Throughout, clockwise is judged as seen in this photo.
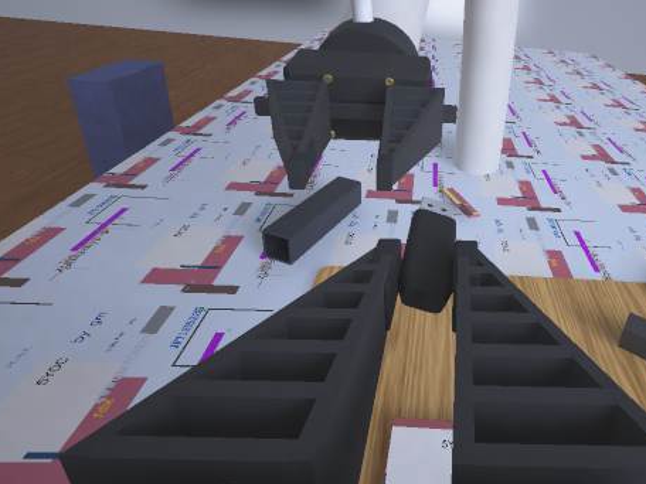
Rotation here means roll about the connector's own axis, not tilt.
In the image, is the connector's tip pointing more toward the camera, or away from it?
Away
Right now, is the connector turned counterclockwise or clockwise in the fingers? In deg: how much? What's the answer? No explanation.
19 deg clockwise
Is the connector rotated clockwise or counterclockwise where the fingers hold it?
Clockwise
